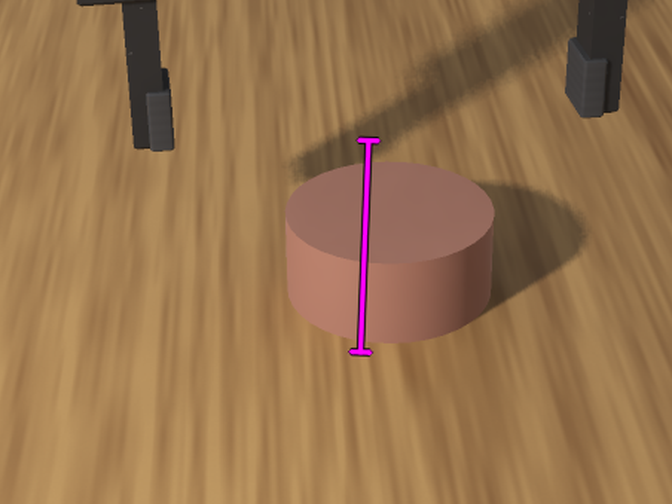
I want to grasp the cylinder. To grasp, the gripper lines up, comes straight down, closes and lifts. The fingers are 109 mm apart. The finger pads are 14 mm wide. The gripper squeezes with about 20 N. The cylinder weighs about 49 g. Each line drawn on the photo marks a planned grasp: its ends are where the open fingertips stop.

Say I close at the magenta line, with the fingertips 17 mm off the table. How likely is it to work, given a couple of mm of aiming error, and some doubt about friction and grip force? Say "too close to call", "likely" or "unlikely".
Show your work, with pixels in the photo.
Open fingertips: (360, 352) and (368, 140)
Way in: clear.
The fingers overlap it by 7 mm from their tips.
Width at the pads: 53 mm
Once gripped, the pads press on it head-on.
Weight: about 49 g
Center of mass: (389, 248), 6 mm horizontally from the middle of where it's gripped
The pads can hold that.
Answer: likely
